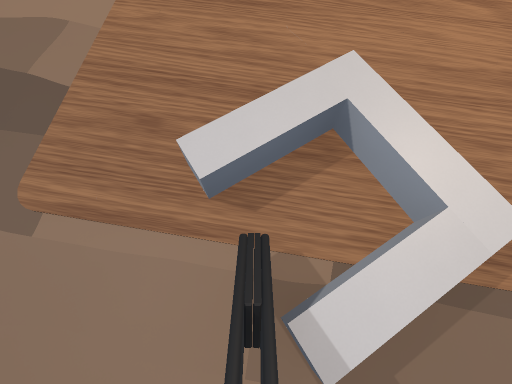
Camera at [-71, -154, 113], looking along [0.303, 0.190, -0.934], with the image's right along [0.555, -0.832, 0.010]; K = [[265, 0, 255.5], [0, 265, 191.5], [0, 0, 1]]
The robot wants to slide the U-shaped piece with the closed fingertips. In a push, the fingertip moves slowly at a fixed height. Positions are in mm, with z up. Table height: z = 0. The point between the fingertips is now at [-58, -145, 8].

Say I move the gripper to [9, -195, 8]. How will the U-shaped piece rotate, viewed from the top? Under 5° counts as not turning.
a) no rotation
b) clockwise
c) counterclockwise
c

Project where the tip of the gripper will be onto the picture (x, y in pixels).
[437, 185]

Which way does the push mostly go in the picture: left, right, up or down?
right

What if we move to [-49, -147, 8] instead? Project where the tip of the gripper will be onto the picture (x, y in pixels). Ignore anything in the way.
[269, 233]

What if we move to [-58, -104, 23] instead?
[161, 181]

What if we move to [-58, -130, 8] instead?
[220, 229]

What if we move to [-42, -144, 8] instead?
[272, 216]

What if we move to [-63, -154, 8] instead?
[266, 276]

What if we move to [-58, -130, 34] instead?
[212, 211]
